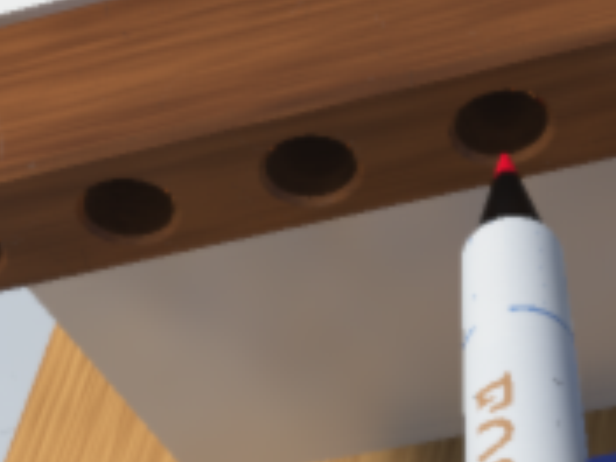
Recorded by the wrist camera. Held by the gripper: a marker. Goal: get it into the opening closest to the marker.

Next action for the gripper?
Swing the marker's back end 19° away from the camera, pivoting on its leading end. Shift the marker 4 mm away from the camera. Then guide it straight in.
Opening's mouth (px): [502, 129]
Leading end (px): [505, 158]
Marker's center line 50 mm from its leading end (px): [520, 366]
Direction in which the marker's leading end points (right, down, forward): [0.00, -0.65, 0.76]
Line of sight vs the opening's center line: 47°
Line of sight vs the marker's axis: 29°
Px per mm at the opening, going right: 6.5
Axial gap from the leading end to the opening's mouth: 10 mm
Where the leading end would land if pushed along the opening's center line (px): [498, 109]
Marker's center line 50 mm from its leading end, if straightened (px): [545, 452]
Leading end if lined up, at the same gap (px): [508, 177]
